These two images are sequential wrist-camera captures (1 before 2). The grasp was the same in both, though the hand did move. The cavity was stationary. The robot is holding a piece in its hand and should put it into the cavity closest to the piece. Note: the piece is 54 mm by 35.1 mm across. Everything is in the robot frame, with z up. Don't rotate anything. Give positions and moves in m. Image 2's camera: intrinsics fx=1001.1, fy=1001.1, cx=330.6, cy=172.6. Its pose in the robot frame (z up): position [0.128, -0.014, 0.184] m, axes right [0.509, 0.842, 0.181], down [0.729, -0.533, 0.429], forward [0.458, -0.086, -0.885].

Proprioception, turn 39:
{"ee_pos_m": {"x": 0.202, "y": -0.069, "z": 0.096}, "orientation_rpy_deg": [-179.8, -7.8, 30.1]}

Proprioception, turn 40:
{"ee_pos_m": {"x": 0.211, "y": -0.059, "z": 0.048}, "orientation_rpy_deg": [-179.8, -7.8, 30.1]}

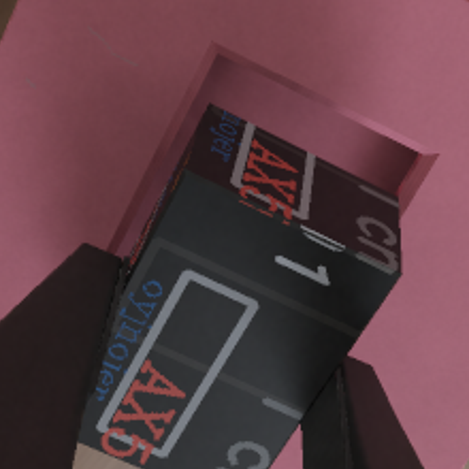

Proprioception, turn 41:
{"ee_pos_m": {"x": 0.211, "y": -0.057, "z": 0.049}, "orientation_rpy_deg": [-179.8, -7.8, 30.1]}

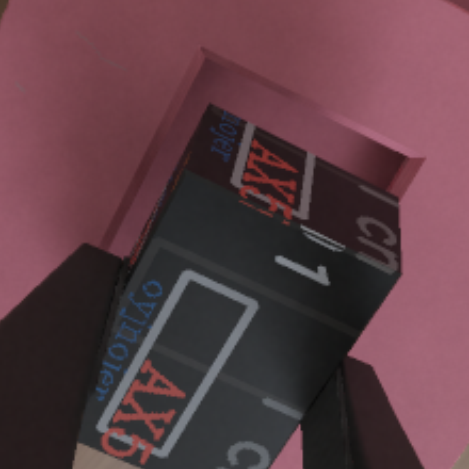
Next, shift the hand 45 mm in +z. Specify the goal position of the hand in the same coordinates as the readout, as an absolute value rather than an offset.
{"x": 0.211, "y": -0.057, "z": 0.094}

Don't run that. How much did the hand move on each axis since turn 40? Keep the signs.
{"x": 0.000, "y": 0.002, "z": 0.001}

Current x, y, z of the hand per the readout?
{"x": 0.211, "y": -0.057, "z": 0.049}
